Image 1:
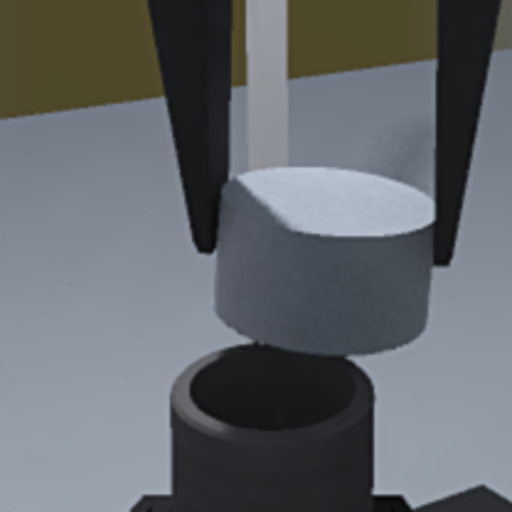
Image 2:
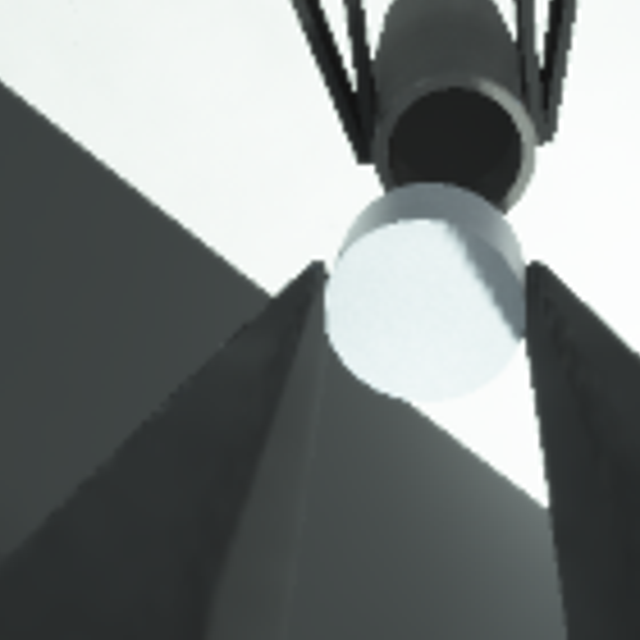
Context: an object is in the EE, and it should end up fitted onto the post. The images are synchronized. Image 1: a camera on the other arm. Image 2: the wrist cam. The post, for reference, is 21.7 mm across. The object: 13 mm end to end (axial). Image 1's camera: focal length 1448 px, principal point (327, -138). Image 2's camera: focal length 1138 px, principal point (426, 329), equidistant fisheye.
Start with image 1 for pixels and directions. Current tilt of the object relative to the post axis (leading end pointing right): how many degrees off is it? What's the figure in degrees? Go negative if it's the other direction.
-5
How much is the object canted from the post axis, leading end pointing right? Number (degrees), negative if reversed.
-5
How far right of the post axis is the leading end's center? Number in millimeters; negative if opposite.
5.1
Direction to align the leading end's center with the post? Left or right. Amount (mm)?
left, 5.1 mm
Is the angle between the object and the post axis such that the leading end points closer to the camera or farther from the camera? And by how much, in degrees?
closer, 3°
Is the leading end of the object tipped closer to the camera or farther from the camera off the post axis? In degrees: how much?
closer, 3°
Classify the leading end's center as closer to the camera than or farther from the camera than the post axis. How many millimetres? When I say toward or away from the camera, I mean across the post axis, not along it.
farther, 15.2 mm
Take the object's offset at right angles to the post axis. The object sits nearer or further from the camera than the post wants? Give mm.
Further, 15.2 mm.
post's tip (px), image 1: (272, 386)
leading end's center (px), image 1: (319, 311)
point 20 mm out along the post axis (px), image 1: (273, 206)
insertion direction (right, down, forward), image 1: [-0.01, 0.99, 0.13]
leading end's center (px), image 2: (431, 270)
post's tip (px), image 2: (455, 153)
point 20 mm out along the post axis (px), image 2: (459, 197)
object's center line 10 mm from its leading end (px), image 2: (426, 302)
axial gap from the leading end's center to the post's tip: 1.4 mm
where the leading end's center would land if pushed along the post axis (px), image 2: (431, 266)
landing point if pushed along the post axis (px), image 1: (319, 322)
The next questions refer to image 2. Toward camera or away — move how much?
15.6 mm toward the camera.
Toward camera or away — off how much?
15.6 mm away from the camera.
